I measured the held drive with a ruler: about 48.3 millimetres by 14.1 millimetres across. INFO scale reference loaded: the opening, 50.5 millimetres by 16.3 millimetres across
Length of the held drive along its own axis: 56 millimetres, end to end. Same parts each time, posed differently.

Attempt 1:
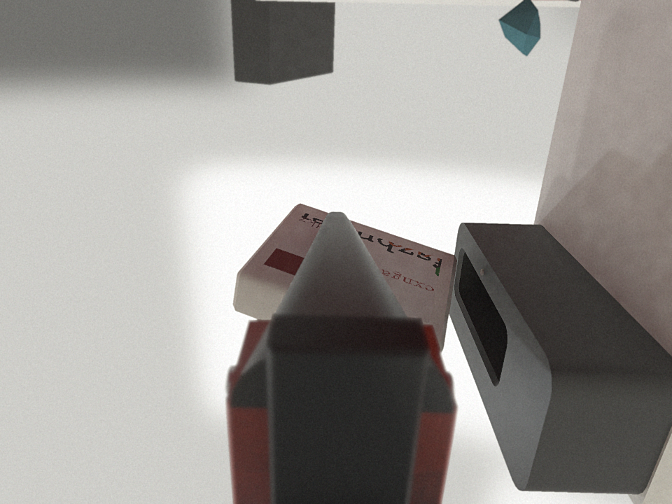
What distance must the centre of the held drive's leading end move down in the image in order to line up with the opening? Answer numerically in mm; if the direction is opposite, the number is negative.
-2

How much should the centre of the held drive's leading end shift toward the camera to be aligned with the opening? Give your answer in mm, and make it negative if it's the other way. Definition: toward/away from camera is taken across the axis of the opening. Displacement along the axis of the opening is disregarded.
-3

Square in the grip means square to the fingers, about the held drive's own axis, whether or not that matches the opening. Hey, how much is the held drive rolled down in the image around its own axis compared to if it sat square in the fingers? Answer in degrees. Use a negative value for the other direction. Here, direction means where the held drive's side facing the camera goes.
5

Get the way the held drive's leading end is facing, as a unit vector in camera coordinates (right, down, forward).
[0.94, 0.32, -0.13]

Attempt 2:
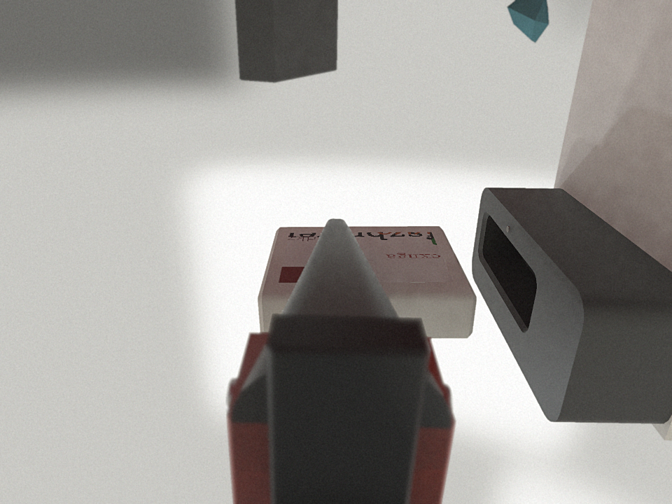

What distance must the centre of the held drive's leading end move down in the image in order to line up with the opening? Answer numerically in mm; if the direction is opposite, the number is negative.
-3

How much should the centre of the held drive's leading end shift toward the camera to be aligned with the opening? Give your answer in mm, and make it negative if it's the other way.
-6

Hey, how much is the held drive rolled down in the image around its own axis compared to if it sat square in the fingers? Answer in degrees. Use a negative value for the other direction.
0

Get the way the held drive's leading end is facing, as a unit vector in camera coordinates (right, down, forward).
[1.00, -0.01, -0.01]

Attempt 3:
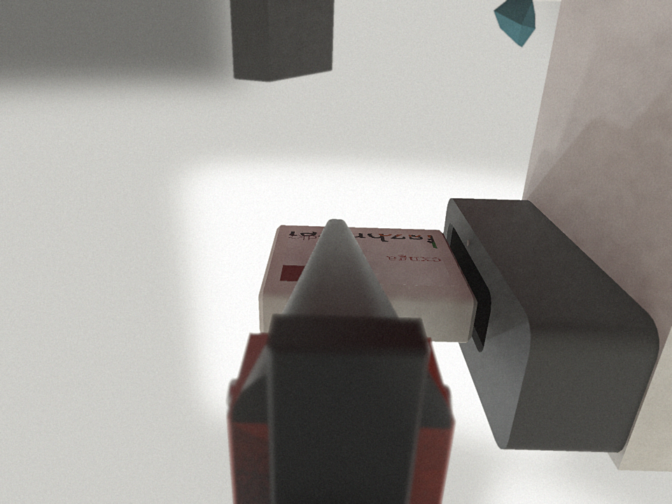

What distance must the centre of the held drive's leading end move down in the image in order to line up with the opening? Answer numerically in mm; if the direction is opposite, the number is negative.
0

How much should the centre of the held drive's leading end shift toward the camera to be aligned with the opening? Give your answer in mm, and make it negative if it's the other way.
0

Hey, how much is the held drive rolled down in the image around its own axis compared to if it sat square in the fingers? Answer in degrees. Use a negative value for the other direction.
0

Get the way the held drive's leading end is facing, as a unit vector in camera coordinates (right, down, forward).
[1.00, 0.03, 0.01]

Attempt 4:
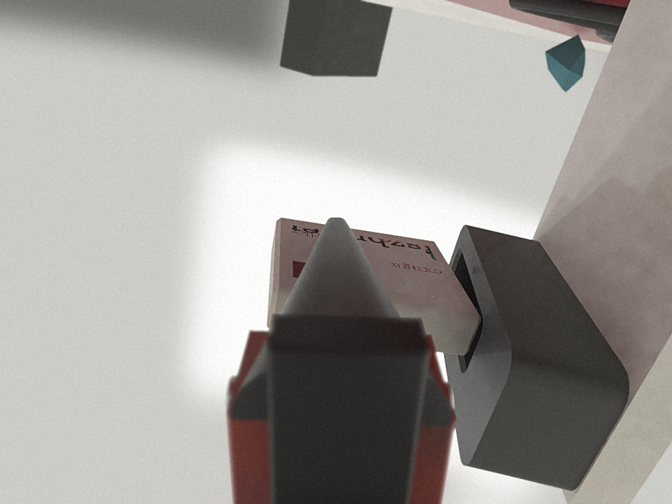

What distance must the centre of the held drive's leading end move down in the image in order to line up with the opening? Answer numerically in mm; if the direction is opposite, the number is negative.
3

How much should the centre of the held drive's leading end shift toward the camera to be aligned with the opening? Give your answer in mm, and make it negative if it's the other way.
-2

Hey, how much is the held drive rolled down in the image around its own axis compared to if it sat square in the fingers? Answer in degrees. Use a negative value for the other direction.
1

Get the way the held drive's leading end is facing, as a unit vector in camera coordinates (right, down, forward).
[0.98, 0.14, 0.16]

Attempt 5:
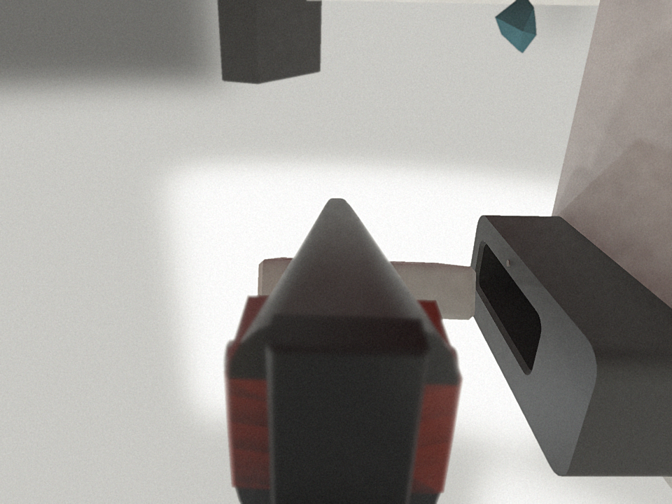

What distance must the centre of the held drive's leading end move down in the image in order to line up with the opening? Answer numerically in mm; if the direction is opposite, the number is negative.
3

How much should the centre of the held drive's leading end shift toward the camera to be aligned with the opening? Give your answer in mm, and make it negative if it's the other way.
1

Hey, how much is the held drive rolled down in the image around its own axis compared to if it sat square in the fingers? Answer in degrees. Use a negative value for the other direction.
-25

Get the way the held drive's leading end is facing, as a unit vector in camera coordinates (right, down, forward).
[1.00, 0.04, -0.01]

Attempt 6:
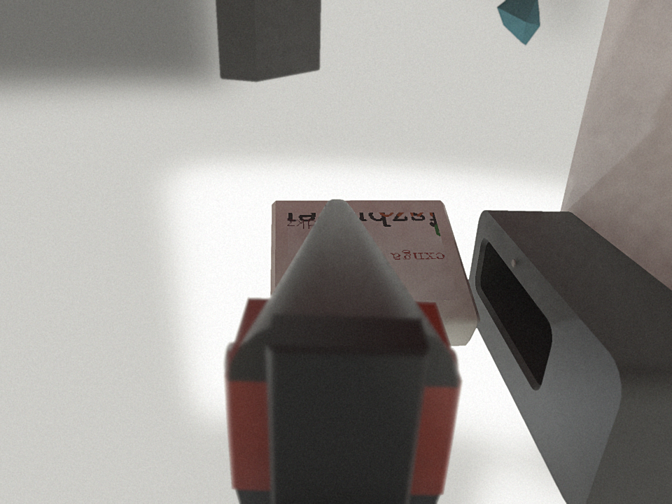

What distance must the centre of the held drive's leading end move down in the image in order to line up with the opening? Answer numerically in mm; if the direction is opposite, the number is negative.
10

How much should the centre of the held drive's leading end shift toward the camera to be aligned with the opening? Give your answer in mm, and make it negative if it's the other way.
18

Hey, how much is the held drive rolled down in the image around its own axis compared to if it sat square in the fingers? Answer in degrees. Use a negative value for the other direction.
24

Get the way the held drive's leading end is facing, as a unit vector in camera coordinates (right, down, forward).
[1.00, -0.01, 0.09]

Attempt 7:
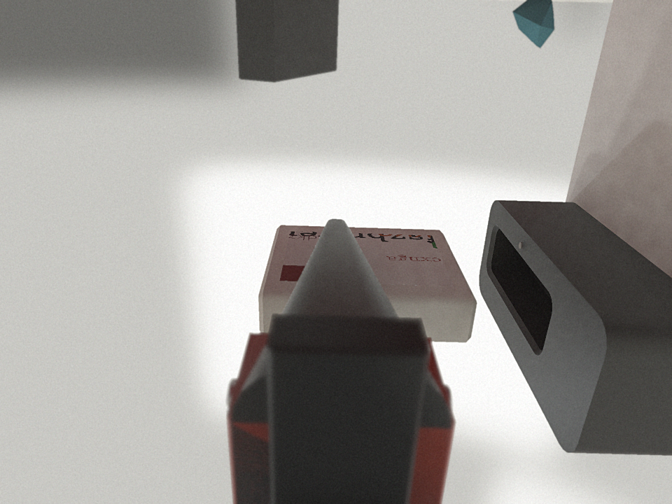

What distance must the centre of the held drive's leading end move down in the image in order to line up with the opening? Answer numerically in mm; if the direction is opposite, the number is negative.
0

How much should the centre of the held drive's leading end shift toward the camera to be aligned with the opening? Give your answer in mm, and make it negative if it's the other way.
0

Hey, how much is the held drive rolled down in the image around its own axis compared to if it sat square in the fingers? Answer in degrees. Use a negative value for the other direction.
0

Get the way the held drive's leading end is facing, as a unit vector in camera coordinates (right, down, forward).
[1.00, 0.03, 0.01]

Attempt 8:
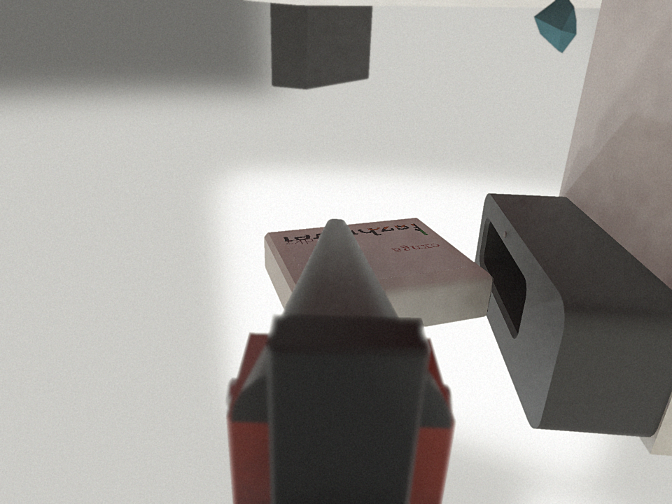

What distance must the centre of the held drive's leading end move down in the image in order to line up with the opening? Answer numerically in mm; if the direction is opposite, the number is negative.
2

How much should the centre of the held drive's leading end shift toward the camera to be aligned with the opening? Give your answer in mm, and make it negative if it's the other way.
5

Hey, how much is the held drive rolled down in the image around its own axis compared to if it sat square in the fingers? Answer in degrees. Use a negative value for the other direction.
0

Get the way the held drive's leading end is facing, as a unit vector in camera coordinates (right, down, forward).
[0.95, -0.11, 0.29]
